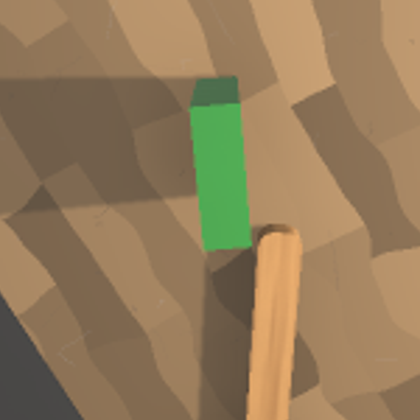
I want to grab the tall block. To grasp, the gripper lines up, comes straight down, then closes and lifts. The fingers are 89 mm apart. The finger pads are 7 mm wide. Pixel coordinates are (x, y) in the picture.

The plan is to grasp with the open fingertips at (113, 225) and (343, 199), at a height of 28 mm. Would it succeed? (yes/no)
yes
